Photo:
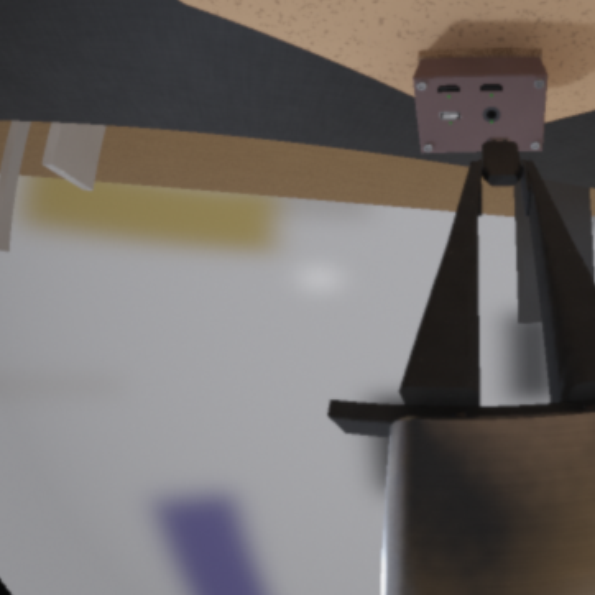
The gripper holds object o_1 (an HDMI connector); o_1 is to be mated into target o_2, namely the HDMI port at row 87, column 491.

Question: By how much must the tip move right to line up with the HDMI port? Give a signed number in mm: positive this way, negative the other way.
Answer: -2
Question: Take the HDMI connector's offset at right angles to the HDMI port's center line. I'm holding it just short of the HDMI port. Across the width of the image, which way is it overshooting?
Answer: To the right.
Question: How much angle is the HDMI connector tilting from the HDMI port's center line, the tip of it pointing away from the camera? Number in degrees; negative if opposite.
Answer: 0
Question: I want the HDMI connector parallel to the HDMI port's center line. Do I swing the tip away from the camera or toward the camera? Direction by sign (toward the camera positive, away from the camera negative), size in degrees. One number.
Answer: 0
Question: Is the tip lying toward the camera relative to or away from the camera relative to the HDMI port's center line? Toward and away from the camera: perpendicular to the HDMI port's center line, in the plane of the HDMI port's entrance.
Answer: away
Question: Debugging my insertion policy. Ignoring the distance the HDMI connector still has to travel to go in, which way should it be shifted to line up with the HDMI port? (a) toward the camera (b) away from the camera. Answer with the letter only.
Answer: a
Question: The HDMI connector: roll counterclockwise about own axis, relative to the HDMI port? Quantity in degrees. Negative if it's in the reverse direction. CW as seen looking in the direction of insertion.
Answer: -1
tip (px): [499, 140]
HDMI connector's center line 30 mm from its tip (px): [501, 169]
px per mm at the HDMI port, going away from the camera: 1.5
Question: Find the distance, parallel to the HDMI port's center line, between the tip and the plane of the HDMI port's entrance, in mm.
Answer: Can't tell exactly at this size: roughly 27 to 52 mm. A closer look would settle it.
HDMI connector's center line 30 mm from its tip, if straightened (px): [501, 169]
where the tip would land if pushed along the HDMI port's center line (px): [496, 113]
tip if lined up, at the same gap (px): [493, 111]
